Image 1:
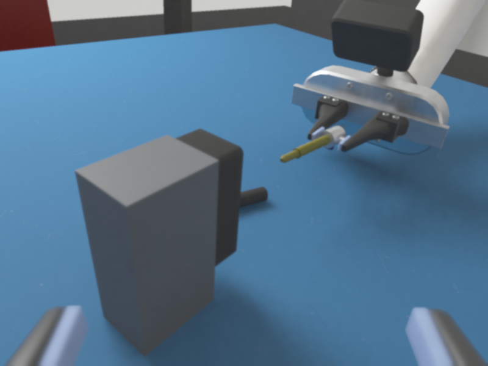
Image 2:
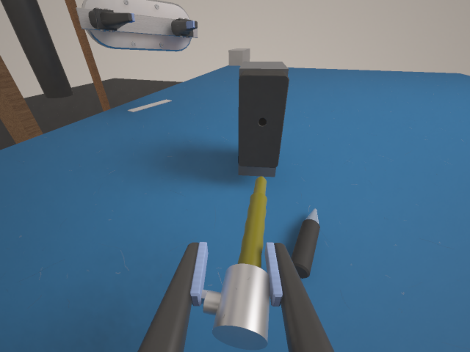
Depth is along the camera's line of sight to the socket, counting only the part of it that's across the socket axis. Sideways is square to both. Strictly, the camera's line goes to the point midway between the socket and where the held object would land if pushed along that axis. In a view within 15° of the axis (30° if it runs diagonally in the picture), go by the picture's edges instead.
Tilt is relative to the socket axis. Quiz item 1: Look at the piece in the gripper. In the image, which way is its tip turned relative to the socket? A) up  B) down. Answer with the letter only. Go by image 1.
A

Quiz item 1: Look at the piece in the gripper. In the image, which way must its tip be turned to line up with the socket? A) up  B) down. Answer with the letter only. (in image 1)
B

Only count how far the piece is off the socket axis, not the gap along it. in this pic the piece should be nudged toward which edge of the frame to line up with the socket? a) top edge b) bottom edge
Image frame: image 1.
a

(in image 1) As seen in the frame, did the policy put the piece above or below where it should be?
Below

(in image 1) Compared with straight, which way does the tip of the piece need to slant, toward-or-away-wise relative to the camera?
Toward the camera

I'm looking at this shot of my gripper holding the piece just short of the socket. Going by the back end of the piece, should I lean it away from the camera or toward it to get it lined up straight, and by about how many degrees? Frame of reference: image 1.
Away from the camera, 3°

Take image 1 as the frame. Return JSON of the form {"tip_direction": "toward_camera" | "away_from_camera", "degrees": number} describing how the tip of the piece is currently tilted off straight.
{"tip_direction": "away_from_camera", "degrees": 3}

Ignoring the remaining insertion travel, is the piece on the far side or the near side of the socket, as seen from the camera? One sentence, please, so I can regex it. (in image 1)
It is on the far side.
